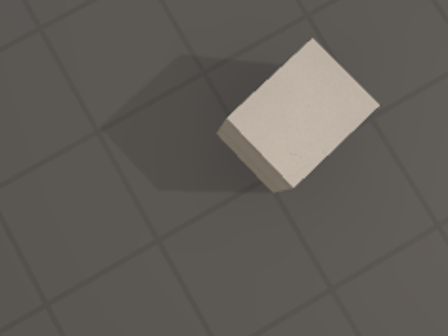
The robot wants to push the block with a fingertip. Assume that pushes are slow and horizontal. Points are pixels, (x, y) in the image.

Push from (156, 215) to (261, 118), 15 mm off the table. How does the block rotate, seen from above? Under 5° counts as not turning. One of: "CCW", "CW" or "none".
CW
